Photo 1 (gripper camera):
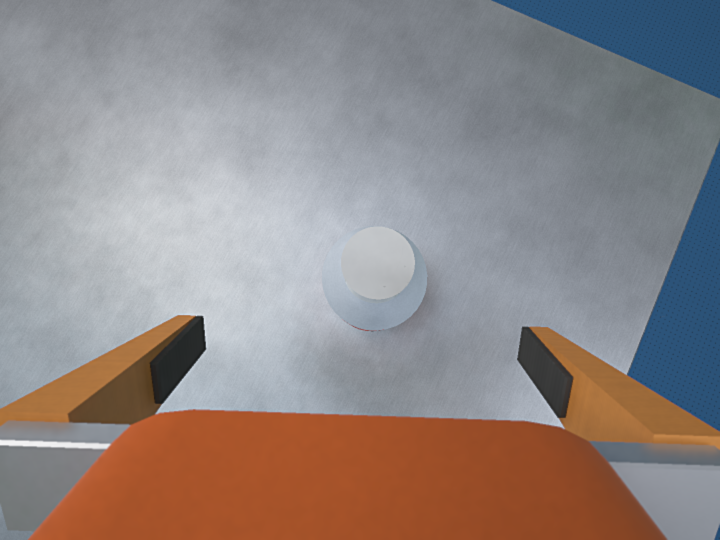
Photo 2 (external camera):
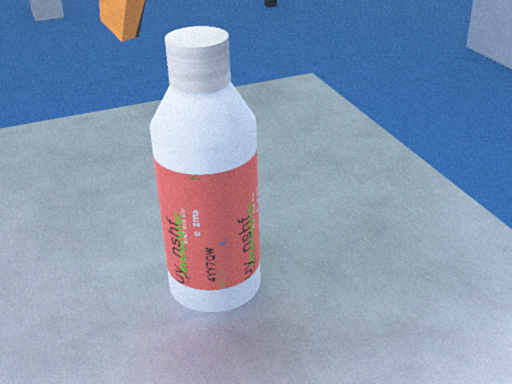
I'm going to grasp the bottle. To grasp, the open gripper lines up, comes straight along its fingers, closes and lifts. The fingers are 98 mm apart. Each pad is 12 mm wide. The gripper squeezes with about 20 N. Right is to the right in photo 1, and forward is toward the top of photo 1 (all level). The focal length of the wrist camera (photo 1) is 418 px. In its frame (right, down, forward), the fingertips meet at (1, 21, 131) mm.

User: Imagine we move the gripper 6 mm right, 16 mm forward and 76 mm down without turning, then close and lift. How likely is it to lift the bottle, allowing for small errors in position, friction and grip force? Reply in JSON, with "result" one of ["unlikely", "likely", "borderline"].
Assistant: {"result": "likely"}

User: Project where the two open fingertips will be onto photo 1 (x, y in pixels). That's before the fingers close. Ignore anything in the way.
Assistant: (275, 300) and (473, 306)
